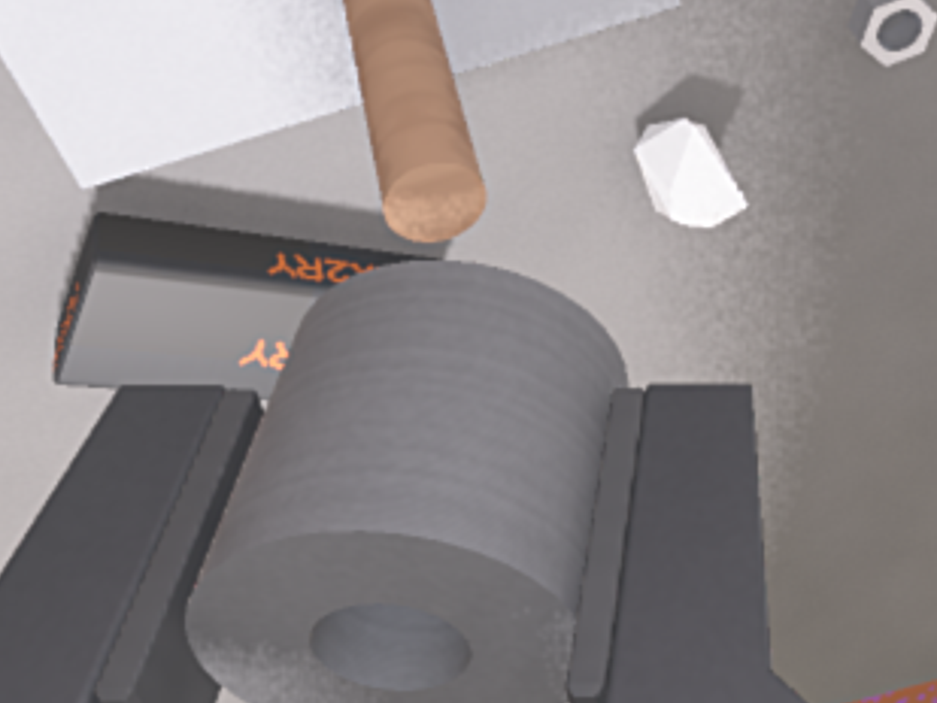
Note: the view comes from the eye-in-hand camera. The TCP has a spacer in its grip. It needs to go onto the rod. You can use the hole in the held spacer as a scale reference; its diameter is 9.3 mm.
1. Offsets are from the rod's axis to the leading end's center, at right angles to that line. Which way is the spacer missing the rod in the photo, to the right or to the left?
It's missing it to the left.
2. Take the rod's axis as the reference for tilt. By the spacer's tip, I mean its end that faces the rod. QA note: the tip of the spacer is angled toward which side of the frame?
Right
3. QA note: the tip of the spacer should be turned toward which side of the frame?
Left
